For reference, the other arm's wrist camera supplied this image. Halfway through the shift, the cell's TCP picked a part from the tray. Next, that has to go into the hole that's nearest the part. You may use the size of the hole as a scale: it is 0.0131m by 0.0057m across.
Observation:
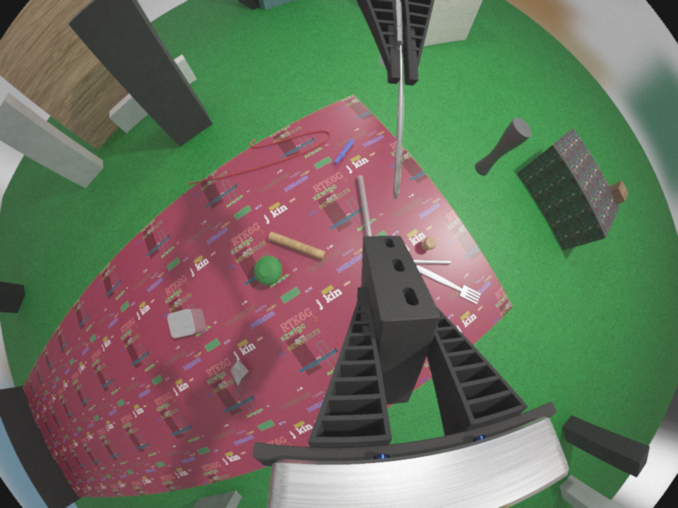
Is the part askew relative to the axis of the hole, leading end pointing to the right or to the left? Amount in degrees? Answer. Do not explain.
1° left

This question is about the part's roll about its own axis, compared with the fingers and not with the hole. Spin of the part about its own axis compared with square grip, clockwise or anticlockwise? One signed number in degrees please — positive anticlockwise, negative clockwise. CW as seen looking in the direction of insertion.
-18

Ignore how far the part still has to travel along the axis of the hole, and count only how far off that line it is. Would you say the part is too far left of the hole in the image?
No

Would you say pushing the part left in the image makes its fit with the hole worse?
No

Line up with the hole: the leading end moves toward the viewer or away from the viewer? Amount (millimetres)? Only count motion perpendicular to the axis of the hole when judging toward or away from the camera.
2.3 mm toward

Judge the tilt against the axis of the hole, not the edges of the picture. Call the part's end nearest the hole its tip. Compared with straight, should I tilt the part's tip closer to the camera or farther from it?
Farther from the camera.

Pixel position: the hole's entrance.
(389, 242)

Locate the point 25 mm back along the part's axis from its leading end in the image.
(398, 156)

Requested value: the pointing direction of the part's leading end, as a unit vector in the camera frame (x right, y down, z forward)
[-0.02, 0.91, 0.40]

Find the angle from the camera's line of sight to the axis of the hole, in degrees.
64

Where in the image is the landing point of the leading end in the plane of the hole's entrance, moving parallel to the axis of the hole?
(392, 241)

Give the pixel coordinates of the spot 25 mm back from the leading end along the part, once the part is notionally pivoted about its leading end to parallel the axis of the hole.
(398, 156)
